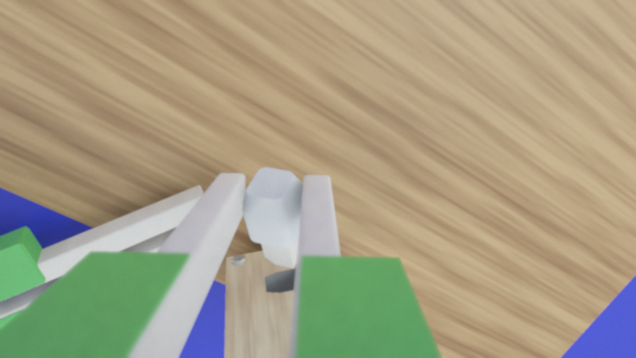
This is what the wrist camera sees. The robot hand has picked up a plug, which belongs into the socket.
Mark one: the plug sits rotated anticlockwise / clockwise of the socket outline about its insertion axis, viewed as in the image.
clockwise
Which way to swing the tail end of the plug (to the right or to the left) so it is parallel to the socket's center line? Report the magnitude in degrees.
2° right
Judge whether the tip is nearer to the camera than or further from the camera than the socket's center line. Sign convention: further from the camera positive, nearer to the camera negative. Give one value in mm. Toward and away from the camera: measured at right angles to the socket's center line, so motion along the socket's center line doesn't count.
-1.5
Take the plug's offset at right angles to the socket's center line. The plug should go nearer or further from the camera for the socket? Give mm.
Further, 1.5 mm.
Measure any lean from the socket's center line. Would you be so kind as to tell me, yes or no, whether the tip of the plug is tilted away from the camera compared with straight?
Yes
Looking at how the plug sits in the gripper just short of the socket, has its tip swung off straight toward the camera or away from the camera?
Its tip has swung 20° away from the camera.
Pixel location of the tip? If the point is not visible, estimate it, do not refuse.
[285, 250]
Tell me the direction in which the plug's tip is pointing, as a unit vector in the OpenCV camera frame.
[0.09, 0.73, 0.68]
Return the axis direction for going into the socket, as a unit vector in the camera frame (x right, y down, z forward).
[0.11, 0.91, 0.39]
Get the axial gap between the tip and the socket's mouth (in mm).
14.0
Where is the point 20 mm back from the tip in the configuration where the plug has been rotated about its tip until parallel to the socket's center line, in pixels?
[277, 202]
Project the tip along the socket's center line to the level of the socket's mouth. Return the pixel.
[290, 282]
